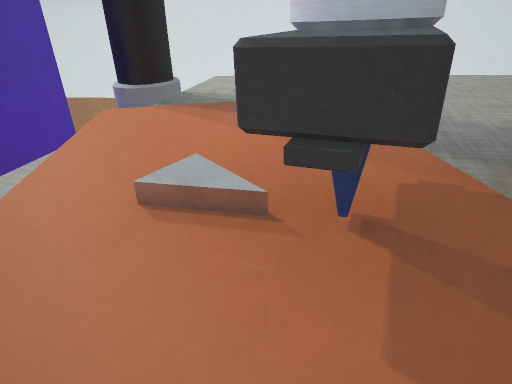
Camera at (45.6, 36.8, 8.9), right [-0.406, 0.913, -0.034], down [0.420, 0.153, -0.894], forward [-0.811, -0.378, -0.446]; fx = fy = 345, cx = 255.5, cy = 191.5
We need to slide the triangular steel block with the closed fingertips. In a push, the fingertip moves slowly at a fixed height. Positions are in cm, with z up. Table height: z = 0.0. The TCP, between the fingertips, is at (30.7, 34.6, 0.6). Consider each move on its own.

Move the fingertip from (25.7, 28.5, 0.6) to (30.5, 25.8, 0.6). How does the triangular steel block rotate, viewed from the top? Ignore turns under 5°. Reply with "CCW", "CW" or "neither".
CCW

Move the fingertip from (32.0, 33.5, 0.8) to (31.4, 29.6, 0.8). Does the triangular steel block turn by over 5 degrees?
No

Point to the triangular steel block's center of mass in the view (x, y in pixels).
(198, 184)

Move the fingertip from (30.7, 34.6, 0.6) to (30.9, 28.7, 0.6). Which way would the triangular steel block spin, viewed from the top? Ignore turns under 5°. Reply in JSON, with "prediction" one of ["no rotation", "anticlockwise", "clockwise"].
{"prediction": "clockwise"}

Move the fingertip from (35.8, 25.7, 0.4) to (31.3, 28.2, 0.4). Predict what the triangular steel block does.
It slides, and turns counterclockwise by about 30° (seen from above).

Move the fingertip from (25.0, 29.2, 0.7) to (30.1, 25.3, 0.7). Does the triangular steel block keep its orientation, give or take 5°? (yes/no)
no

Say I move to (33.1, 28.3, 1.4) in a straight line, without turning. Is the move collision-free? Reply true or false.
false

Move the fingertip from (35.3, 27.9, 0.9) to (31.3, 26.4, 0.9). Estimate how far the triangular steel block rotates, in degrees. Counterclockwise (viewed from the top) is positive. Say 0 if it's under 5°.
0
